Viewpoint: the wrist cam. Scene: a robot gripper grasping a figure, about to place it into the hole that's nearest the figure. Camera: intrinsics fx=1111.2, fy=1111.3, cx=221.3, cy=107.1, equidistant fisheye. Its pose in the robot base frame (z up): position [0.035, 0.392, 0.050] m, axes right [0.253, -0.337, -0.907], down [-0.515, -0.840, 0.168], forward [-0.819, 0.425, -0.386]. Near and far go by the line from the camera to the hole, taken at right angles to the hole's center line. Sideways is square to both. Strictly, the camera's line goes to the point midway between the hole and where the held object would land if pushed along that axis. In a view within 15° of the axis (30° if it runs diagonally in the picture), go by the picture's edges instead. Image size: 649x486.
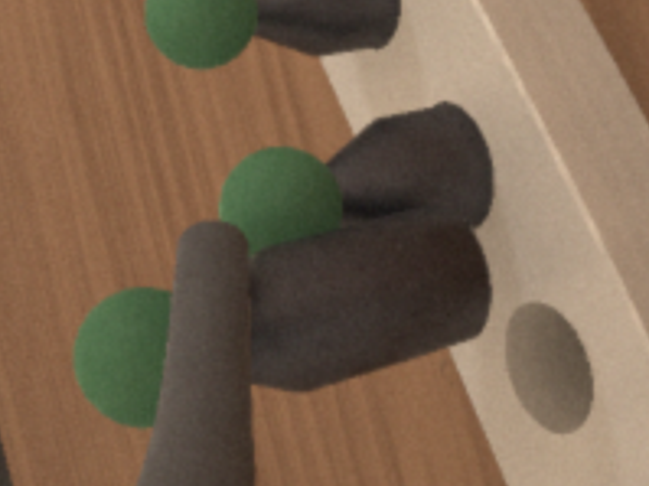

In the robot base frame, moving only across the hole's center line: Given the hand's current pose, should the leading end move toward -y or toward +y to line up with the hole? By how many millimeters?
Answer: -y, 11 mm
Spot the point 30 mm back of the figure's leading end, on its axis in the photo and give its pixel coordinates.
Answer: [161, 353]
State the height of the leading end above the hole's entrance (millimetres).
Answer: 9 mm
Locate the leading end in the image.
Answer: [453, 271]
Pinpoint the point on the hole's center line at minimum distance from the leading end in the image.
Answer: [477, 394]
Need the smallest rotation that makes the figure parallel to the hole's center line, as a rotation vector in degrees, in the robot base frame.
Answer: [0, 2, 0]
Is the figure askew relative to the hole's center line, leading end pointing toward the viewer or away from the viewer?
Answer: Toward
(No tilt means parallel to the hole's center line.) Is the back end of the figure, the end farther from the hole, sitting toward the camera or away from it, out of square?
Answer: Away from it
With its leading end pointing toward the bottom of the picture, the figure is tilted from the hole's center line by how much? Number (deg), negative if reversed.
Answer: 0
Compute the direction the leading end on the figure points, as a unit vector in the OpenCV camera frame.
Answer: [0.92, -0.18, 0.35]
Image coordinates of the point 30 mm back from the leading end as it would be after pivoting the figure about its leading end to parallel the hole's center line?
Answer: [164, 351]
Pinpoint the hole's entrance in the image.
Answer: [547, 368]
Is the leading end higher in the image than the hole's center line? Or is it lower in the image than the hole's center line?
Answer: Higher
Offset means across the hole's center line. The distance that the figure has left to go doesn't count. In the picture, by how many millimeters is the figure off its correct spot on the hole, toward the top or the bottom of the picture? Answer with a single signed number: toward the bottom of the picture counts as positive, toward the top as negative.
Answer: -12 mm
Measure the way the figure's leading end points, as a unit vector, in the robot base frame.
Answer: [0.04, -0.01, -1.00]
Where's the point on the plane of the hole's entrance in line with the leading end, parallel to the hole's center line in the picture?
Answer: [525, 249]
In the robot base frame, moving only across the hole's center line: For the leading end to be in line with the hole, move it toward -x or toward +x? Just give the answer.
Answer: -x
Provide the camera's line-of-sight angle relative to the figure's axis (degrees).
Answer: 60 degrees
